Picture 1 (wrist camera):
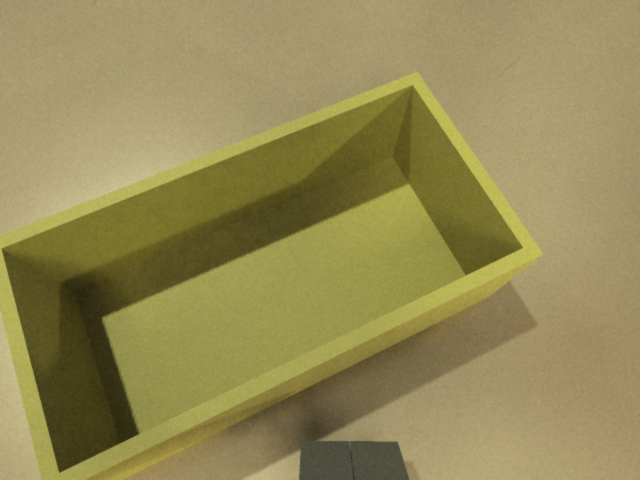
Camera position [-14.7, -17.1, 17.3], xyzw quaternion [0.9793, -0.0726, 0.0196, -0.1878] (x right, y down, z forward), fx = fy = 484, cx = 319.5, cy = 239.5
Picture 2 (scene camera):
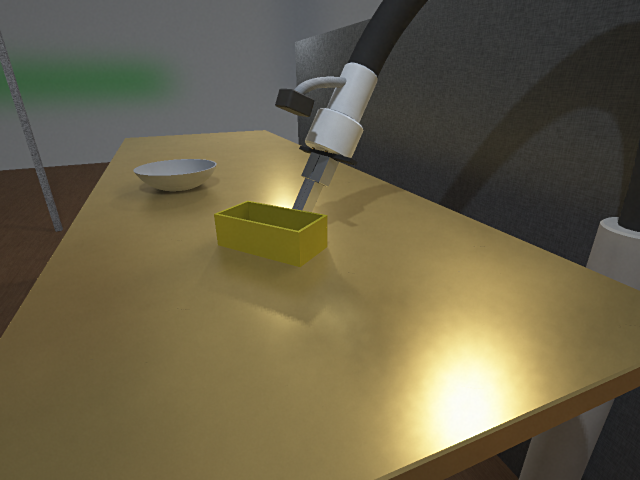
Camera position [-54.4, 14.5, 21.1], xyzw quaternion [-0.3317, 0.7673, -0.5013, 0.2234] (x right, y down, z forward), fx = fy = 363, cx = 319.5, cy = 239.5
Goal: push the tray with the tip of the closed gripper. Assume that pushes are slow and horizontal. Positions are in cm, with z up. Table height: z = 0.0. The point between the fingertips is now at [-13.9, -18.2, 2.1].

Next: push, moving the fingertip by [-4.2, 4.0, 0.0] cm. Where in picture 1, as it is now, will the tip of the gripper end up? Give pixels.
[192, 350]

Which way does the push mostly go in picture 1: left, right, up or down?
left

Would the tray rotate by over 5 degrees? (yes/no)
yes
